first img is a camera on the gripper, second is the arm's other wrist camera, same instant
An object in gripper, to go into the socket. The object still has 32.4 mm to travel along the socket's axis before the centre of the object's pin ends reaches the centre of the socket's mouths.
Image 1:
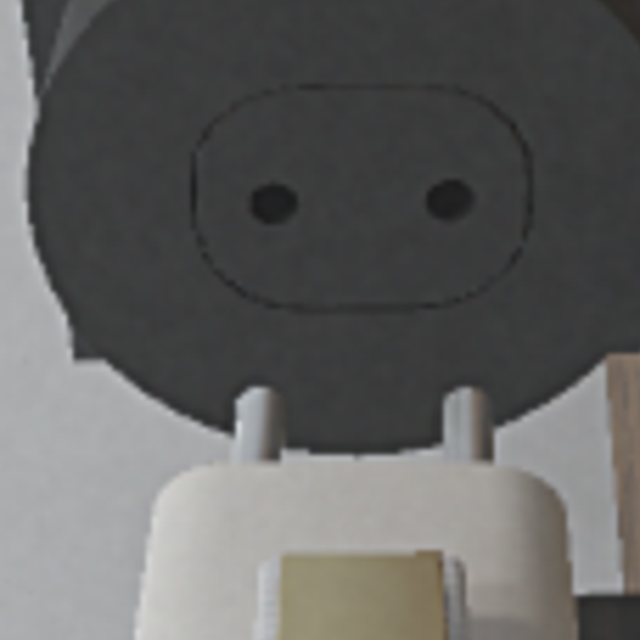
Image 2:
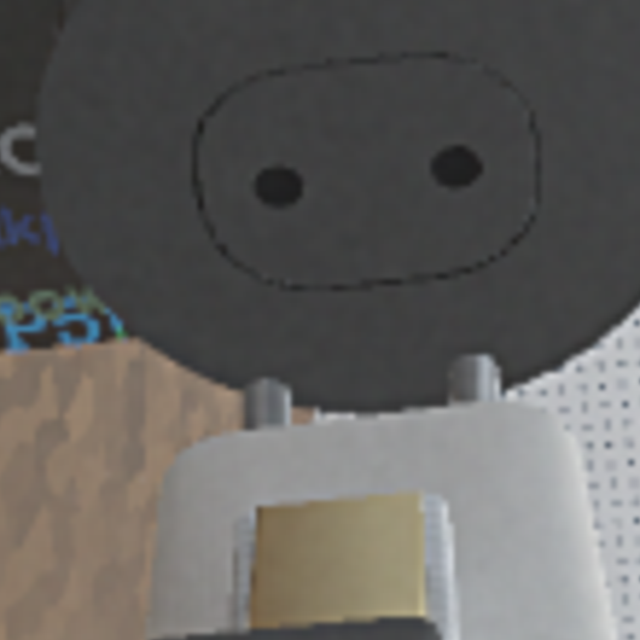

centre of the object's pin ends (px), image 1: (365, 401)
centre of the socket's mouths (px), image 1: (362, 202)
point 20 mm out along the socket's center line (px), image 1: (363, 316)
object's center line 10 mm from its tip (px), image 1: (362, 480)
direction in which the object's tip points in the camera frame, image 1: [0.03, -0.63, 0.77]
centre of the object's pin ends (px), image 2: (369, 382)
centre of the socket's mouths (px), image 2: (367, 177)
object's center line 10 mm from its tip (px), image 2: (372, 453)
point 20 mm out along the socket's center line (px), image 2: (368, 297)
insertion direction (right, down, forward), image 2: [0.00, -0.58, 0.81]
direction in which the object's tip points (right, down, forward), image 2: [-0.02, -0.52, 0.85]
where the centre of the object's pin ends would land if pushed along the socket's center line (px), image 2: (366, 175)
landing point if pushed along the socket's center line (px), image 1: (362, 204)
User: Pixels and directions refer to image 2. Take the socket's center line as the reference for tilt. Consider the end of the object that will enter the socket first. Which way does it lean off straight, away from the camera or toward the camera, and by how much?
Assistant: Away from the camera, 4°
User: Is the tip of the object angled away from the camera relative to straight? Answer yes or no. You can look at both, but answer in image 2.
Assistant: yes
